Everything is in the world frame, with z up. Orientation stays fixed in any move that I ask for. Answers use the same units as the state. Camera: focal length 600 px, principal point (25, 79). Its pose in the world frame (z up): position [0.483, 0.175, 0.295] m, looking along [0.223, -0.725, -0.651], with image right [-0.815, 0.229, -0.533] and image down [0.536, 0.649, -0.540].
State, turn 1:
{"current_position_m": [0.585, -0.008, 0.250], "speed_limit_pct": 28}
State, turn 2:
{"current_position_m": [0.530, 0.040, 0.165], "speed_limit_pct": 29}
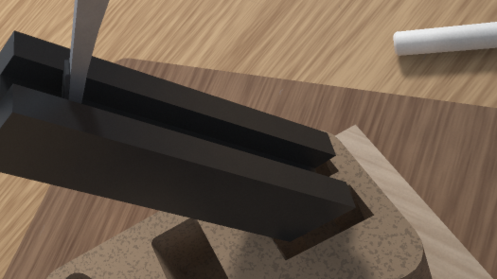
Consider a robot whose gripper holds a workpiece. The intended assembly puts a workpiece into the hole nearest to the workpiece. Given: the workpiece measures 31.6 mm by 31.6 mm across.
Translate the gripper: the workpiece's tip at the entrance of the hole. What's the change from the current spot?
[0.004, -0.001, -0.009]

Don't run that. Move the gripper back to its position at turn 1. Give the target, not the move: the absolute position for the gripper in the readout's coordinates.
[0.585, -0.008, 0.250]

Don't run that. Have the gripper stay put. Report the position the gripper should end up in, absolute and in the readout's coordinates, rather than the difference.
[0.530, 0.040, 0.165]
